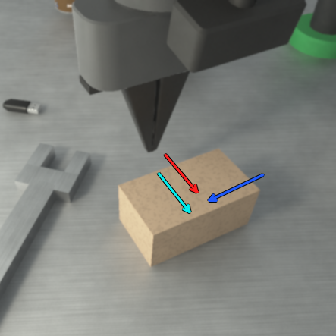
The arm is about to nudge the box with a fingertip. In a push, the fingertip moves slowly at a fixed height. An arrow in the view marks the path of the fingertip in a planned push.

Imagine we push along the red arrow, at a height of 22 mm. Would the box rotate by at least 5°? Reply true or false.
true
